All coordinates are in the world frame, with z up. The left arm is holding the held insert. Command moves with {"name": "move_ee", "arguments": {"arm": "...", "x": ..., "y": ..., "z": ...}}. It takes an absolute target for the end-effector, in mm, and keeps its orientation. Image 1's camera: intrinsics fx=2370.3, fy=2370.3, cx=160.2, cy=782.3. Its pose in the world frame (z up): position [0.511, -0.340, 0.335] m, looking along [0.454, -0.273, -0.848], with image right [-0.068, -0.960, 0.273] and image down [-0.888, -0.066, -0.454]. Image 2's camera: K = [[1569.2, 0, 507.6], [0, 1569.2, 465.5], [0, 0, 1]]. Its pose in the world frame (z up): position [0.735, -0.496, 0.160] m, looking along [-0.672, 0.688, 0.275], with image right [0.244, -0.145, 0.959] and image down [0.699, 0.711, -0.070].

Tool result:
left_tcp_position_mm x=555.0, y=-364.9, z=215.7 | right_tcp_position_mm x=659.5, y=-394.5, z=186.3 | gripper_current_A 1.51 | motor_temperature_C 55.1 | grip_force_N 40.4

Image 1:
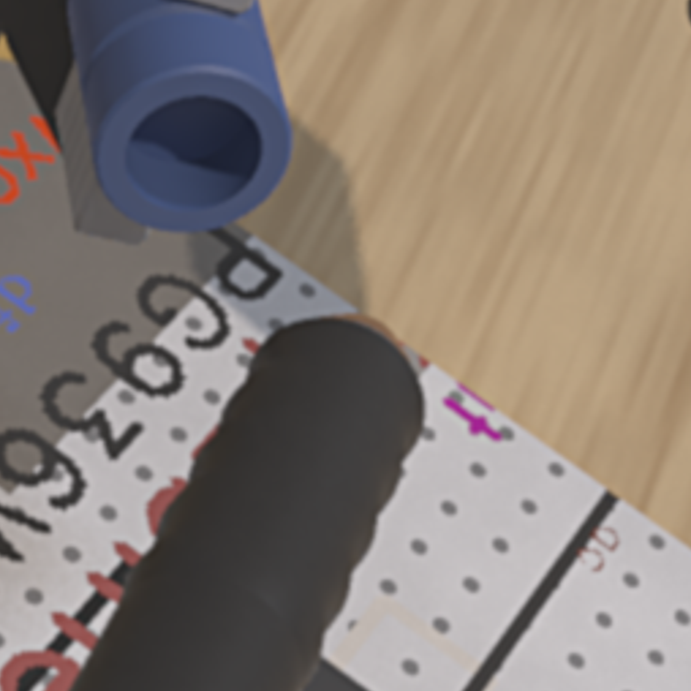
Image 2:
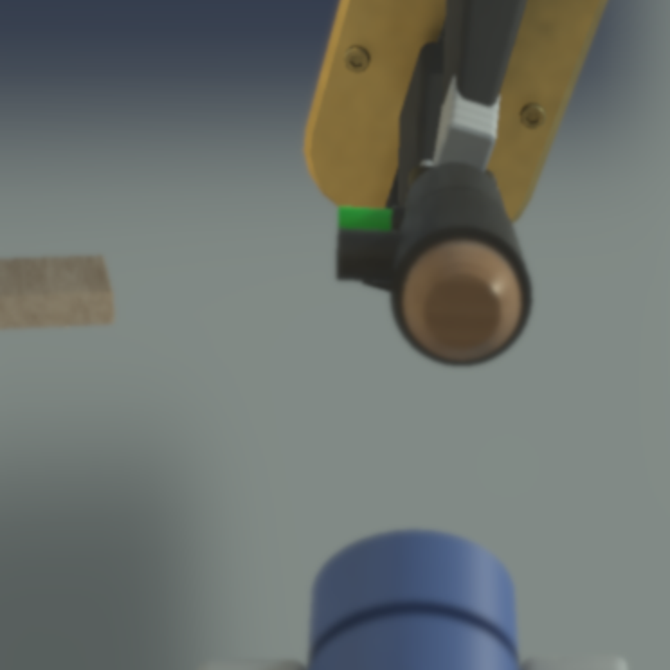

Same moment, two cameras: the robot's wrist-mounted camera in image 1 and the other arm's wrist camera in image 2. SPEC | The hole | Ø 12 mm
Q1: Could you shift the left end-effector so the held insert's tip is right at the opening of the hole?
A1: {"name": "move_ee", "arguments": {"arm": "left", "x": 582.4, "y": -356.5, "z": 206.1}}
